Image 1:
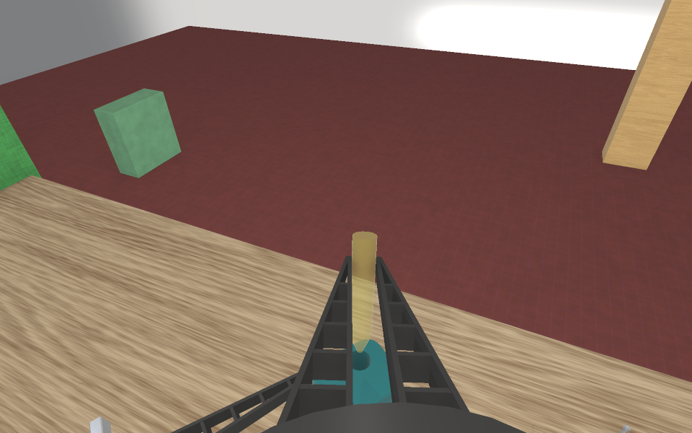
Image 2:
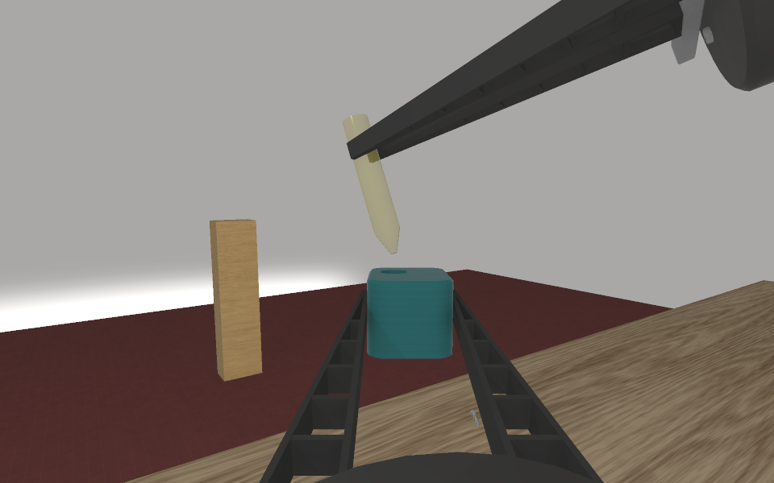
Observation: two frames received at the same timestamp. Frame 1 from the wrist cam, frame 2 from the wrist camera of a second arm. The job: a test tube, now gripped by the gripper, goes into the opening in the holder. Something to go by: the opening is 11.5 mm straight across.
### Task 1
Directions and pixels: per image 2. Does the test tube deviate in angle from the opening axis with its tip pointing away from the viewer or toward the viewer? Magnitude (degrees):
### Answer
11.1° toward
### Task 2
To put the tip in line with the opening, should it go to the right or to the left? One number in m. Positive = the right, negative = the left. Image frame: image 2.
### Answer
0.0000
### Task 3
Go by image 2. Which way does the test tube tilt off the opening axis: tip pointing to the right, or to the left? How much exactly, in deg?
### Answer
16.2° right
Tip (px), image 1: (359,350)
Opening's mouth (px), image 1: (359,360)
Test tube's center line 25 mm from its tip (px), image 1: (361,304)
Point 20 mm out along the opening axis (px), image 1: (360,334)
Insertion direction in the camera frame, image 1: [-0.01, 0.79, 0.61]
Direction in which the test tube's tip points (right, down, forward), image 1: [-0.03, 0.95, 0.31]
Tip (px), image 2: (393,253)
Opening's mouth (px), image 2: (393,271)
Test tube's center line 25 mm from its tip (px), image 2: (377,195)
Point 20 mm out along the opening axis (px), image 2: (393,223)
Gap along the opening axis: 0.0076 m
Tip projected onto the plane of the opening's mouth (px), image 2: (393,271)
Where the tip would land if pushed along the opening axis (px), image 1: (359,360)
